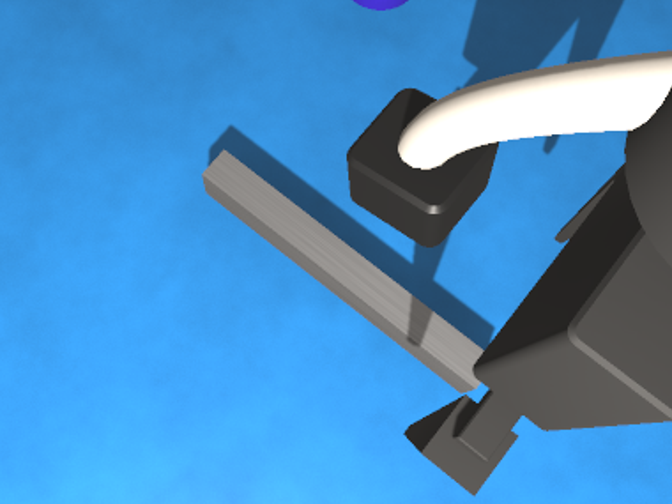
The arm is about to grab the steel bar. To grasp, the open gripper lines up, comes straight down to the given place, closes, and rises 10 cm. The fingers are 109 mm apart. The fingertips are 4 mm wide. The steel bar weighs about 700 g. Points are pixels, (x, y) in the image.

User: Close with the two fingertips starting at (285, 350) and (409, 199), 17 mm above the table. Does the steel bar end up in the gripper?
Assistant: Yes.
